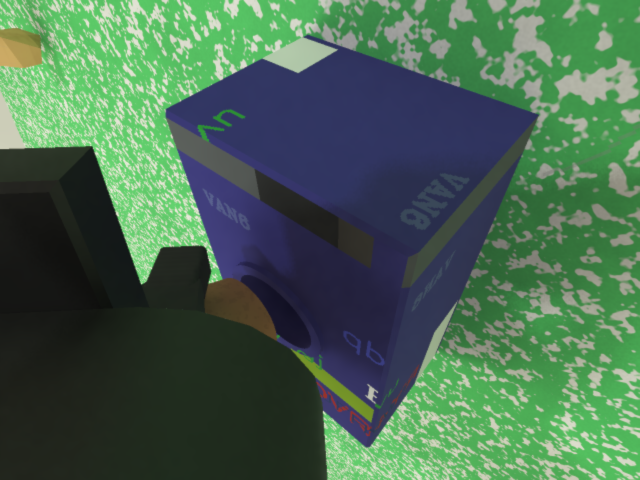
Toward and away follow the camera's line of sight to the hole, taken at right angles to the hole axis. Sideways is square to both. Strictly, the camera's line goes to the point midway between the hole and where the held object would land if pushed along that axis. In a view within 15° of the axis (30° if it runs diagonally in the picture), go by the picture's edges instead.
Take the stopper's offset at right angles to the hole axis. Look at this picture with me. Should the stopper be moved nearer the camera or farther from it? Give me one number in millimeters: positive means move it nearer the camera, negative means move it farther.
-9.2 mm
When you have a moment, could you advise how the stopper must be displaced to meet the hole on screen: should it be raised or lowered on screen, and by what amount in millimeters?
Lowered, 4.6 mm
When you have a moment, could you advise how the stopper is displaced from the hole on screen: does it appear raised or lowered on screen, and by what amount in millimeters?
Raised, 4.6 mm
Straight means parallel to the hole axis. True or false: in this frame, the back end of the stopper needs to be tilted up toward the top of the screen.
False
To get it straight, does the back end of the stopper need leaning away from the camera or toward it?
Away from the camera
